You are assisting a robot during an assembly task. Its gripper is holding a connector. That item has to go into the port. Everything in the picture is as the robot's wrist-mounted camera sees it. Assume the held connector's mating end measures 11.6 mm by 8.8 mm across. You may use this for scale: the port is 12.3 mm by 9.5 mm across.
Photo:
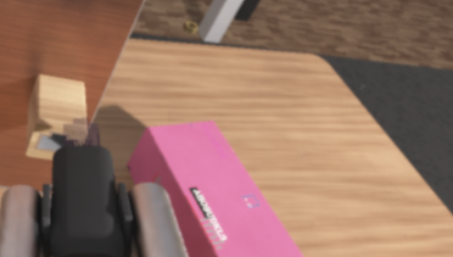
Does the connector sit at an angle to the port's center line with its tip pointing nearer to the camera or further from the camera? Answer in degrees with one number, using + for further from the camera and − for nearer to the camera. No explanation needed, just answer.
+13
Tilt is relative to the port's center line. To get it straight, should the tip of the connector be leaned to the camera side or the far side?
Lean it 13° to the camera side.
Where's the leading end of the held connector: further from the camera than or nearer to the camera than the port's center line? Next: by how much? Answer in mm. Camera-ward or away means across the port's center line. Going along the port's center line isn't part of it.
17.1 mm nearer
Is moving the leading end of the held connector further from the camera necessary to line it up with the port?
Yes
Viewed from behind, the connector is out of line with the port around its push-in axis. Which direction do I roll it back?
Clockwise
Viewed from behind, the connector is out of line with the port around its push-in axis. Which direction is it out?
Counterclockwise
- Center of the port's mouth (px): [56, 144]
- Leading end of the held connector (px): [80, 130]
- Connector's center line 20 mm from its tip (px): [82, 172]
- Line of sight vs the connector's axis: 38 deg
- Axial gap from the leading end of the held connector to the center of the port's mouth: 8.0 mm
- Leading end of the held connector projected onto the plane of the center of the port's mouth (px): [79, 112]
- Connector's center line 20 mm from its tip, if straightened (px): [83, 182]
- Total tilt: 13 deg
